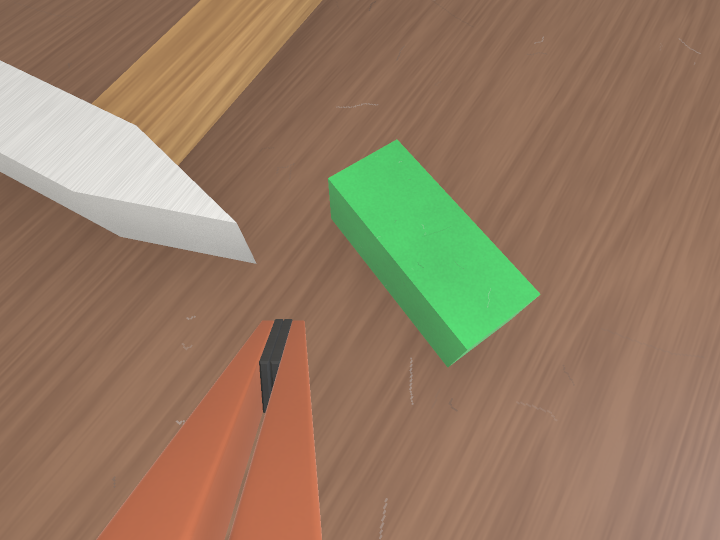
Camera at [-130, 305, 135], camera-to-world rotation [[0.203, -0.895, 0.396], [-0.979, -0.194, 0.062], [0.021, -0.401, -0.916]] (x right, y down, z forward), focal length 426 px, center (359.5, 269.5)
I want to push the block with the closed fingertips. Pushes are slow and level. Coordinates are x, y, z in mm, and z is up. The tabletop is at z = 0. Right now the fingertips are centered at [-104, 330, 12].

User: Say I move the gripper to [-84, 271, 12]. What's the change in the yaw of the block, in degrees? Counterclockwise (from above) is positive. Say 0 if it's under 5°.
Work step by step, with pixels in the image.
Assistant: The push goes from [285, 341] to [492, 317].
In the image, it goes mostly right.
The center of mass is at [421, 251].
The push's line passes below the center of mass.
Pushing right, below the center of mass, turns it counterclockwise.
Answer: 30
